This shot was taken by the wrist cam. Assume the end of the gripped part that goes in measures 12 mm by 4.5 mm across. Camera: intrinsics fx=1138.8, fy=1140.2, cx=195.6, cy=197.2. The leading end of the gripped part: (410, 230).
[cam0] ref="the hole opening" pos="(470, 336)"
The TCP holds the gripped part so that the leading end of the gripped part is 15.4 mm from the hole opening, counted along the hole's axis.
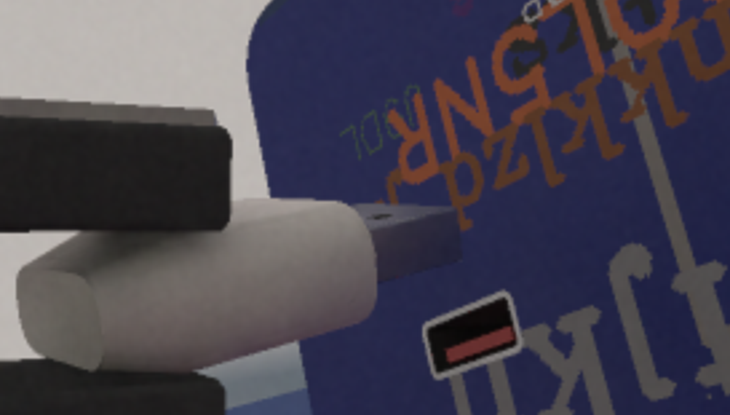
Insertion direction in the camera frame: [0.87, 0.01, 0.49]
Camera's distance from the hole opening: 11.8 cm
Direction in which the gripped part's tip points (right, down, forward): [0.82, -0.16, 0.54]
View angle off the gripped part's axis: 47.1 degrees
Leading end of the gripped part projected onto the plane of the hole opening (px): (539, 229)

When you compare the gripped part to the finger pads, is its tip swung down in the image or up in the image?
Up

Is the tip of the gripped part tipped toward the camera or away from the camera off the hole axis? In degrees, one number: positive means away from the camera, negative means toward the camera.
2.9

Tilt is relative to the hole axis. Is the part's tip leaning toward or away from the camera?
It's leaning away from the camera.

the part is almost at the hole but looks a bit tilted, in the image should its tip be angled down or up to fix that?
its tip should be angled down.

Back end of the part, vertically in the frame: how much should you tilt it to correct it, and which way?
10.2°, up

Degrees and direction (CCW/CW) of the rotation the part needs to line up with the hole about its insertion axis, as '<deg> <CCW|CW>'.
22.0 CCW

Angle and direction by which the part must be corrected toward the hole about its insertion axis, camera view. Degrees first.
22.0° counterclockwise

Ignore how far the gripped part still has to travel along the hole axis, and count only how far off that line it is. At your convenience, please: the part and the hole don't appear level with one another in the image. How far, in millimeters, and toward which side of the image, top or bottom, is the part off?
Toward the top, 10 mm

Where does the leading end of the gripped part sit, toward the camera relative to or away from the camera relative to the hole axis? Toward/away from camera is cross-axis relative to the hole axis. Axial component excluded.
Toward

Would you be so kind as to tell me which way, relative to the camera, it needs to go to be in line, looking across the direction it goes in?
Away from the camera

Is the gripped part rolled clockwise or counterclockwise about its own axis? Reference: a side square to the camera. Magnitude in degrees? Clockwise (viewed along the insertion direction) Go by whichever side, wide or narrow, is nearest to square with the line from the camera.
Clockwise, 12.2 degrees
